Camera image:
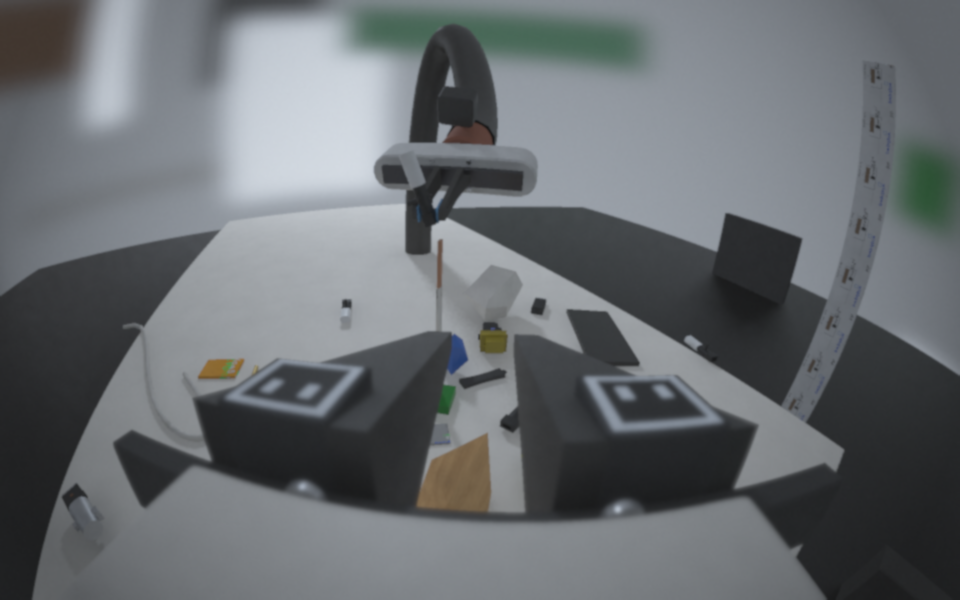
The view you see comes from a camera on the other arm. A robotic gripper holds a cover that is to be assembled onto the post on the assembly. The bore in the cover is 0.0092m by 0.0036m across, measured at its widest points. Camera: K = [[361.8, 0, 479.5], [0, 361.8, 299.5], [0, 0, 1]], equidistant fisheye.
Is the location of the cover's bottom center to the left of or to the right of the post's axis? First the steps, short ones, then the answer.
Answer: Bottom at (432, 223), post at (440, 240)
Gap along the axis ≈ 12.4 mm
Pushed straight on, it lands at (432, 239)
Its miss has a component of 7.8 px to the left
Scale that way ≈ 1.3 px/mm
Offset = 7.8 / 1.3 = 6.0 mm
So: left
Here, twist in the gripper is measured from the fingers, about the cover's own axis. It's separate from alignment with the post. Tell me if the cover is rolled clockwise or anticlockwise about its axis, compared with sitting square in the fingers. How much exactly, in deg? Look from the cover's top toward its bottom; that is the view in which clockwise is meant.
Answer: 1° anticlockwise
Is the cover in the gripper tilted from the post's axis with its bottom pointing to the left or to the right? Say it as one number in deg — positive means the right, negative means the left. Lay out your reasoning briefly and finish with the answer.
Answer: Bottom at (432, 223)
50 mm back along its center line: (409, 162)
If it were straight, that would be at (434, 158)
The difference has a component of 24.9 px to the left
At about 1.36 px/mm, that's 24.9 / 1.36 = 18.3 mm
Its top leans asin(18.3 / 50) = 21° that way, so its bottom points to the right
So: 21
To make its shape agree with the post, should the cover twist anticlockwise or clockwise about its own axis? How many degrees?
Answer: 0°
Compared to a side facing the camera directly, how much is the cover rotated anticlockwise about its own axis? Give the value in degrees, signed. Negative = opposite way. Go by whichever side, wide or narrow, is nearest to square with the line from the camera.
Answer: -20
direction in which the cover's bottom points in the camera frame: [0.31, 0.85, 0.43]
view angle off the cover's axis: 78°
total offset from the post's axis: 6.8 mm
